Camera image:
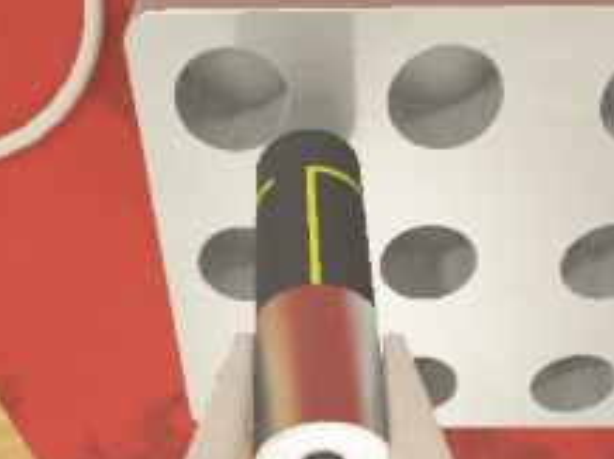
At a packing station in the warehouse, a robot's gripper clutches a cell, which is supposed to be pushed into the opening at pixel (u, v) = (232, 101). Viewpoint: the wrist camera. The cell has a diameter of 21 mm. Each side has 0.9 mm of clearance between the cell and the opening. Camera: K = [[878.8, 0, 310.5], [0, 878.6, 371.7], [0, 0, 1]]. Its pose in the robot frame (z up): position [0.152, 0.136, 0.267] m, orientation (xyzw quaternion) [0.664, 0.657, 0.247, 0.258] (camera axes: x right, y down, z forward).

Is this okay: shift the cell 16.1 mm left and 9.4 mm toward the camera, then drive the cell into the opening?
No. Tilt the cell's tail end 3° left and 3° toward the camera, pivoting on its tip. Then make that move, and slide it straight in.
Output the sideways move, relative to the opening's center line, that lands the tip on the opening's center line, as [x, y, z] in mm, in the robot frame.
[-11.1, -14.9, 1.0]
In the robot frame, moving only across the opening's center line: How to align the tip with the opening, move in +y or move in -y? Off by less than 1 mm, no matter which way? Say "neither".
-y
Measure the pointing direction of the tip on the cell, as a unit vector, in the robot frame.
[-0.15, -0.04, -0.99]
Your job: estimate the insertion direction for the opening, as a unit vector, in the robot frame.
[-0.09, 0.00, -1.00]
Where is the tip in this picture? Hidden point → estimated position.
[308, 171]
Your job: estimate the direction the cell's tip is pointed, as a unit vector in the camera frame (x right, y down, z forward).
[-0.03, -0.77, 0.63]
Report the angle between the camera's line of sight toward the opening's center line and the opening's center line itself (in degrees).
30
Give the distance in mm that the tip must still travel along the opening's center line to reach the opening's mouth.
7.9 mm
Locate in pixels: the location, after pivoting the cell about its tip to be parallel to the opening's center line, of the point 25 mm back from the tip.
[306, 251]
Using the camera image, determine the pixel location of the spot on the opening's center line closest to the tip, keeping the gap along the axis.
[229, 123]
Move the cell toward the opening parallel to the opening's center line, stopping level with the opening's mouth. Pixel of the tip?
[308, 150]
